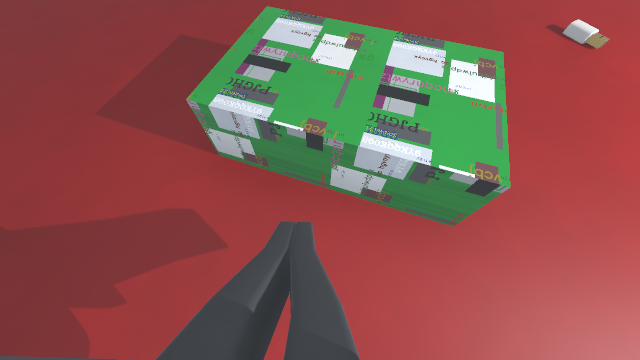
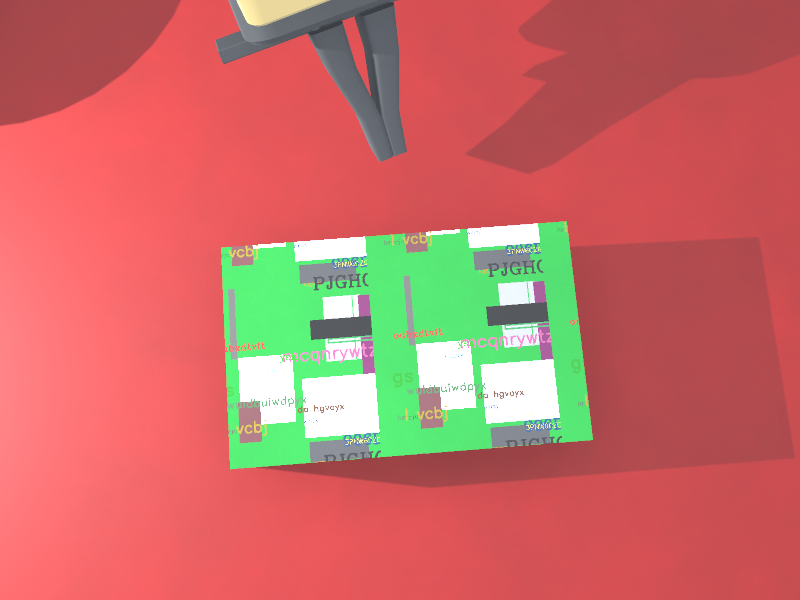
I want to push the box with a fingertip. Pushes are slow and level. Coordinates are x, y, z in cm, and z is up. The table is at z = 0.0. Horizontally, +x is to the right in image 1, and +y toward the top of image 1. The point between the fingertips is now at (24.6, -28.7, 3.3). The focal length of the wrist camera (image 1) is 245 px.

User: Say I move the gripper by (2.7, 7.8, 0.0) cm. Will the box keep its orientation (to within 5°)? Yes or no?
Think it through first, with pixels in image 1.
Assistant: The push goes from (295, 242) to (348, 110).
In image 1, it goes mostly up.
The center of mass is at (352, 107). Projected to the push's height, it's at (353, 96).
The push's line passes through the center of mass.
Pushing up, through the center of mass, slides it with almost no turn.
Answer: Yes
